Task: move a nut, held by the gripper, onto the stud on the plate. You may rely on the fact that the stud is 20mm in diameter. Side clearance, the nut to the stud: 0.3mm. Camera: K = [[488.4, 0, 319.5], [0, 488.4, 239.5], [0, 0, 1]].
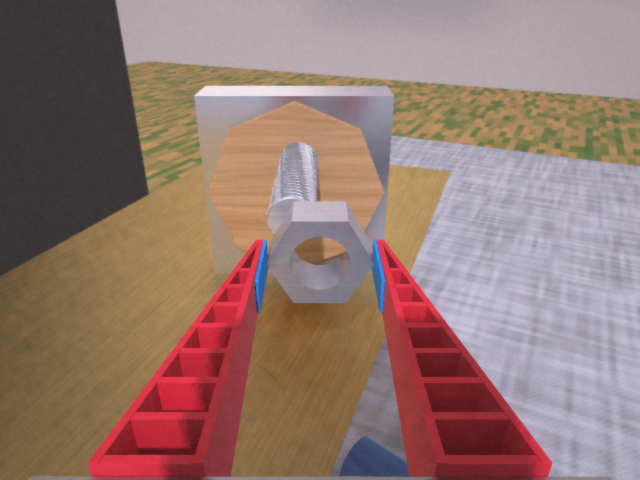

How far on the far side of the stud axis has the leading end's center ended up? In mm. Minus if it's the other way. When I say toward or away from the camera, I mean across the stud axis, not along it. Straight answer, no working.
2.0
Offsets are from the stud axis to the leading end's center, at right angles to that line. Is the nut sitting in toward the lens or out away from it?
out
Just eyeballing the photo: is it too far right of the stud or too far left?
It's too far right.
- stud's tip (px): (291, 220)
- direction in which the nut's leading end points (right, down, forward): [0.00, -0.46, 0.89]
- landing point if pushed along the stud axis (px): (320, 226)
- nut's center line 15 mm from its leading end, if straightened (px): (320, 261)
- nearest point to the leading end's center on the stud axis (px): (289, 234)
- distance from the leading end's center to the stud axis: 11.5 mm
